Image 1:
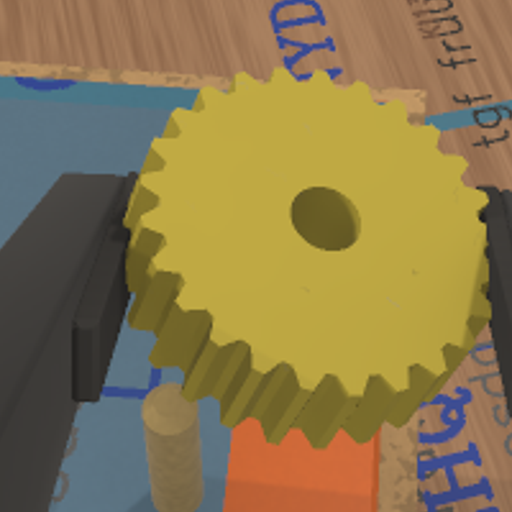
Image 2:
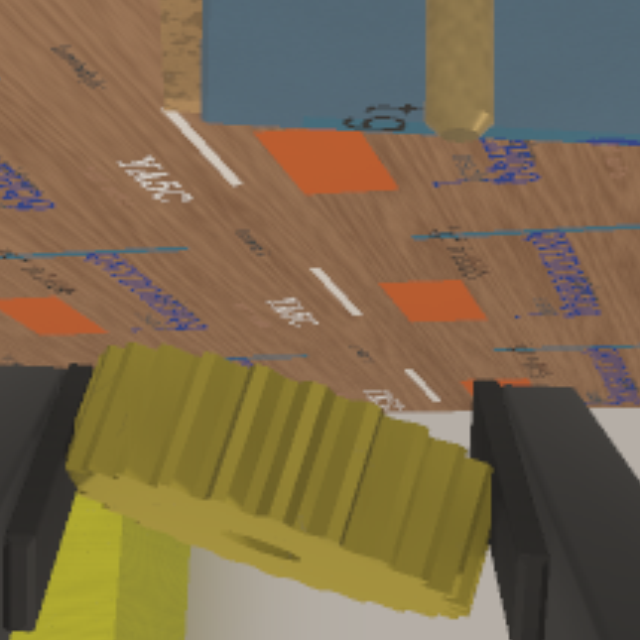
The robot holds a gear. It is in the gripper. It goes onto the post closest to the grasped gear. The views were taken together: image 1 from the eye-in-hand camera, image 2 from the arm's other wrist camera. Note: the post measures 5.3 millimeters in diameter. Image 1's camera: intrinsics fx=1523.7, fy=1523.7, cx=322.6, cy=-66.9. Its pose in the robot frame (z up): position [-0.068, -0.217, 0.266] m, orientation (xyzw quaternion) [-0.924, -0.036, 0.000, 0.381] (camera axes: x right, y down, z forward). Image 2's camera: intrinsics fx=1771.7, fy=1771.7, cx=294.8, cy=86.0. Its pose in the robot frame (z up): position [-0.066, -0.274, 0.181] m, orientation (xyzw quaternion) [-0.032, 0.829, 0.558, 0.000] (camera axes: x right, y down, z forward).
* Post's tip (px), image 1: (169, 402)
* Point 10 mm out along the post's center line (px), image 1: (164, 348)
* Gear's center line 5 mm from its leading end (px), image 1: (311, 244)
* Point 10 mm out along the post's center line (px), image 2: (459, 262)
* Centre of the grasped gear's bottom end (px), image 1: (293, 276)
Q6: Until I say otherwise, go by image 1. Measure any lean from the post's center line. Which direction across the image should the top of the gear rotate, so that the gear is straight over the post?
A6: Left
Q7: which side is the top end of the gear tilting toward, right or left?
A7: right
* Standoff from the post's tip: 22.4 mm
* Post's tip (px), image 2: (459, 135)
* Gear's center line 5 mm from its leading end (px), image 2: (278, 492)
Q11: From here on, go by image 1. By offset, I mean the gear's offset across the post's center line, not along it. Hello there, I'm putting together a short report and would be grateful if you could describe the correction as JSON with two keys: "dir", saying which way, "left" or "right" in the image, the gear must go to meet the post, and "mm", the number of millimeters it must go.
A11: {"dir": "left", "mm": 11.3}
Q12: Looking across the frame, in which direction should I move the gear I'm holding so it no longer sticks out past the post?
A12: To the left.
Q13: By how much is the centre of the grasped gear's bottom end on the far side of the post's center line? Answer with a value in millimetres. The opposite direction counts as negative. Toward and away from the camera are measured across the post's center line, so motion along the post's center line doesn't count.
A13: -1.0
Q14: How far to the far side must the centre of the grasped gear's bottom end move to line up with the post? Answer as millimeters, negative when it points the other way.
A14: 1.0
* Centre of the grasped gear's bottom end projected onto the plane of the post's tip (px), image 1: (290, 406)
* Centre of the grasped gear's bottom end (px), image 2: (300, 424)
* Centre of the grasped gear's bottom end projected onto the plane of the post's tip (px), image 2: (310, 130)
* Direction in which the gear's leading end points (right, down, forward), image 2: [0.31, -0.88, 0.36]
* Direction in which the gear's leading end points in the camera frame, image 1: [-0.30, 0.67, 0.68]
